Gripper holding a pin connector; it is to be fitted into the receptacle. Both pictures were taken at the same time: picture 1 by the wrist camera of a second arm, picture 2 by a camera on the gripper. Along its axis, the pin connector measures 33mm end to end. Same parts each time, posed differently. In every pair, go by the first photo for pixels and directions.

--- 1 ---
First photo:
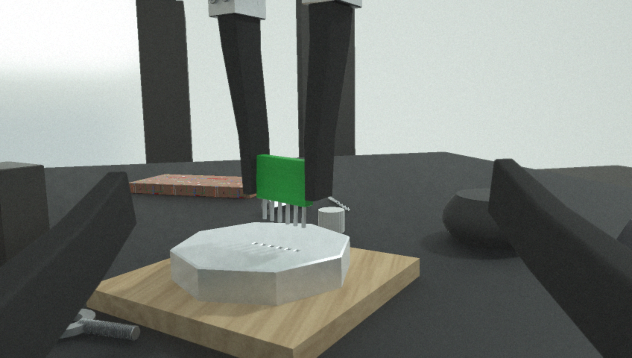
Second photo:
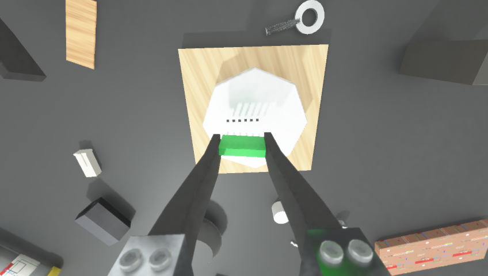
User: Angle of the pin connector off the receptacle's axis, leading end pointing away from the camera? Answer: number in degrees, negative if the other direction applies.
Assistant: +2
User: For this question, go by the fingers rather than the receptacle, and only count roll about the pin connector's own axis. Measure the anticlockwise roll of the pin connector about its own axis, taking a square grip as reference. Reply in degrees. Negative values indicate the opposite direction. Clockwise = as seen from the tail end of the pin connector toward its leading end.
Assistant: -4
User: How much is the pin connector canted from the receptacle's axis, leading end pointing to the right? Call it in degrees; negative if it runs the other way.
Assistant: -2
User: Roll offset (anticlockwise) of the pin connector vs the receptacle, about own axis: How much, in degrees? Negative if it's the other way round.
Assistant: -4

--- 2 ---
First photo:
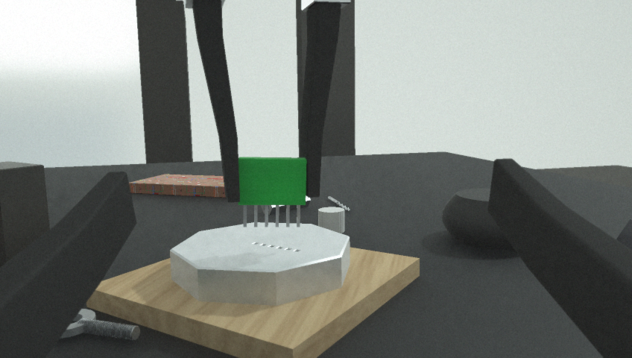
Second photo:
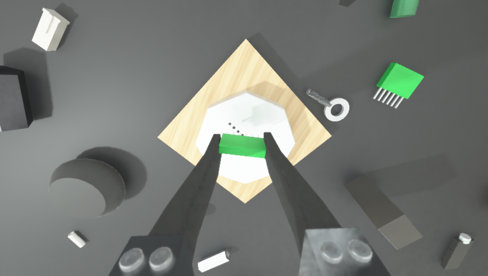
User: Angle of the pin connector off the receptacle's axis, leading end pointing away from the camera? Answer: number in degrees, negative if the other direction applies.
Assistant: +2
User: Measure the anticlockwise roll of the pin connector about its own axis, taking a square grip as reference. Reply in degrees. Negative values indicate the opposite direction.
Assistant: -9
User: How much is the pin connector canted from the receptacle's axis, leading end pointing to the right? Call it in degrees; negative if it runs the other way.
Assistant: -2
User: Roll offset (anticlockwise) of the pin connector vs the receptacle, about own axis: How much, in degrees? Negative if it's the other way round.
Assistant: +38

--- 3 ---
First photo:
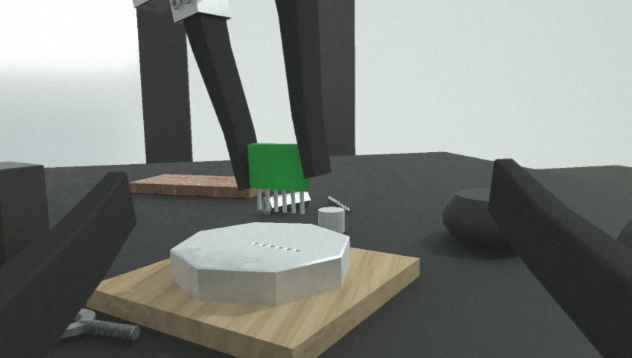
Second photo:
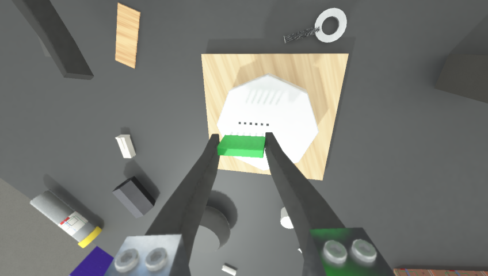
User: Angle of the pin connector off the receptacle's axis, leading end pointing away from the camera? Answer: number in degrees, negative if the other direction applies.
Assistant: -1
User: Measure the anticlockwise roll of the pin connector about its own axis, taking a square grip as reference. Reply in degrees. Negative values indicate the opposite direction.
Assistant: 0
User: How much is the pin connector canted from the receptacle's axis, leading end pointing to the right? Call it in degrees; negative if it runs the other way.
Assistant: +1
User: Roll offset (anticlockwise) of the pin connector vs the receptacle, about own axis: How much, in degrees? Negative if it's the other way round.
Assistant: +1

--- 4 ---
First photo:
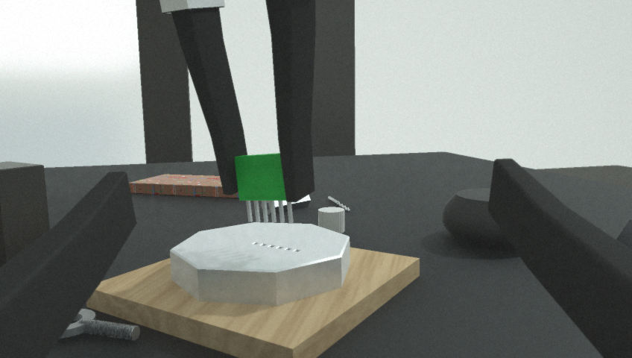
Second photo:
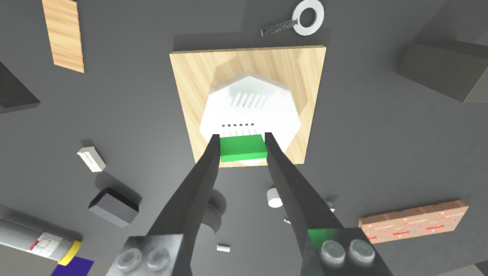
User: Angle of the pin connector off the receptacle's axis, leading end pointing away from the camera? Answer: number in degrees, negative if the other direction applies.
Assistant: -3
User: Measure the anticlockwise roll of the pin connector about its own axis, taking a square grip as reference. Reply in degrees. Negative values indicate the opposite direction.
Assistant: 0
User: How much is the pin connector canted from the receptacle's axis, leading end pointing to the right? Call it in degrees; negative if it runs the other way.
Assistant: +5
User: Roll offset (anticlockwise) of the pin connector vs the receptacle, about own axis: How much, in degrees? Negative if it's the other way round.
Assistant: -1

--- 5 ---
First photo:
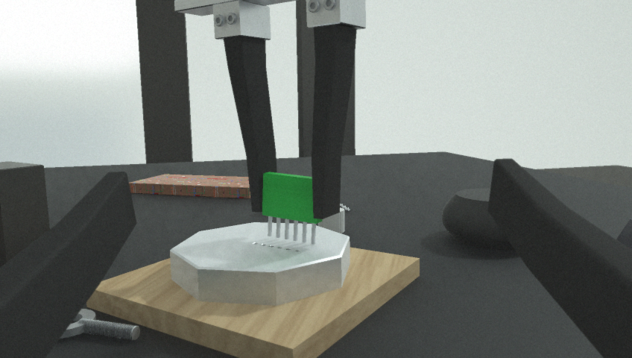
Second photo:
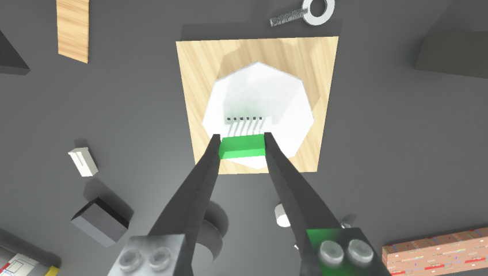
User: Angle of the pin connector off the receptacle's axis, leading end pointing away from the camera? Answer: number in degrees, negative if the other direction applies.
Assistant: 0
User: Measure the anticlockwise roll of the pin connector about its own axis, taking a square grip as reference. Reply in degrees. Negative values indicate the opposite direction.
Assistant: +6
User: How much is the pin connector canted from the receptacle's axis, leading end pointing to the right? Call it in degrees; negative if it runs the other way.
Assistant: -3
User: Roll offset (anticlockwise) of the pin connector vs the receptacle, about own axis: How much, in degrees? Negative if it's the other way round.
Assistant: +6
